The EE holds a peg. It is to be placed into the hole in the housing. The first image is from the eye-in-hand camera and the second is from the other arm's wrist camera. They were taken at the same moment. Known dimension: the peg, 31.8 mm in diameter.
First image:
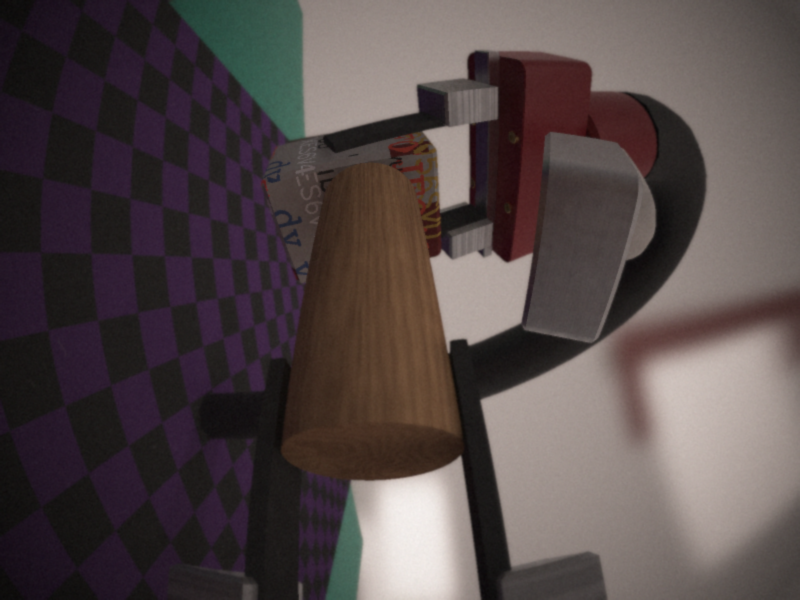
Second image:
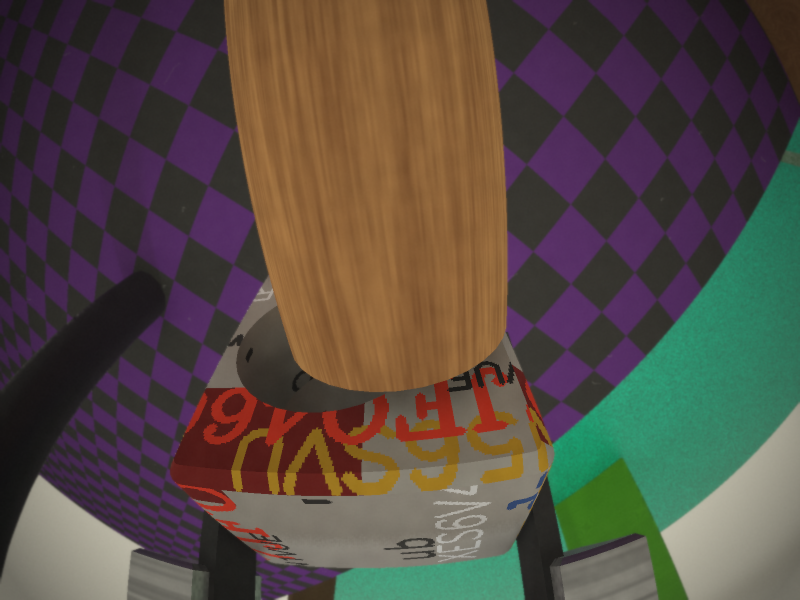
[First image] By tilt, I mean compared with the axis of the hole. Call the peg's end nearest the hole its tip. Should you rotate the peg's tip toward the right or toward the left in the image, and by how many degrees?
Toward the left, 6°
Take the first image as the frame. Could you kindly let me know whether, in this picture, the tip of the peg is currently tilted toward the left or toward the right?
The tip is tilted toward the right.
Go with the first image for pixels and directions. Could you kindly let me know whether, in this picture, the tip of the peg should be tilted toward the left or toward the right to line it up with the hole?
The tip should be tilted toward the left.
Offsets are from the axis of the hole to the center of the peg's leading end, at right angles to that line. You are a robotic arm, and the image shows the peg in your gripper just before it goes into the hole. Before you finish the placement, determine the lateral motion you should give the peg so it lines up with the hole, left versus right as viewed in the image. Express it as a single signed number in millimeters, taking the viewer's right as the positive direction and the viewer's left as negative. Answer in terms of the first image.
-2.2 mm
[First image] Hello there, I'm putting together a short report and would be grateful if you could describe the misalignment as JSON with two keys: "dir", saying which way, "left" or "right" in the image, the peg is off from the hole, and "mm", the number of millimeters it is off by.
{"dir": "right", "mm": 2.2}
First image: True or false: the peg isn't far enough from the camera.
True
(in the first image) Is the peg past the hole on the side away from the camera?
No
